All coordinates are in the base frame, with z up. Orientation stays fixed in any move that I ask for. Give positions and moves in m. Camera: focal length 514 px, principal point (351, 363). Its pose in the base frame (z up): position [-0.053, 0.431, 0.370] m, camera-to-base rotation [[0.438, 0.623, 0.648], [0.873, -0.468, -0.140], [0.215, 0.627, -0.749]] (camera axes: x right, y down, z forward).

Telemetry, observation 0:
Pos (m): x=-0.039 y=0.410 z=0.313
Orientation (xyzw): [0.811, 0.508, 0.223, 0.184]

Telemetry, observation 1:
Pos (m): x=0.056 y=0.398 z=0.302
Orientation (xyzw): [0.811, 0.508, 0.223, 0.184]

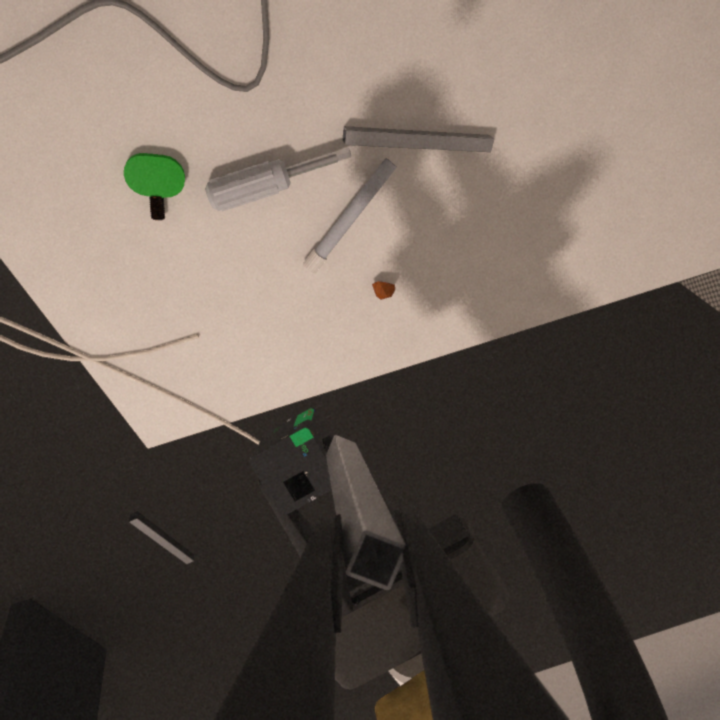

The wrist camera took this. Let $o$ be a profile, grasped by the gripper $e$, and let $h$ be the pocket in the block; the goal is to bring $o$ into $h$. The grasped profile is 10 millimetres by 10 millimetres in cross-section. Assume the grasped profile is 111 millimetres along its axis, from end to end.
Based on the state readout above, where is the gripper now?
x=0.056 y=0.398 z=0.302
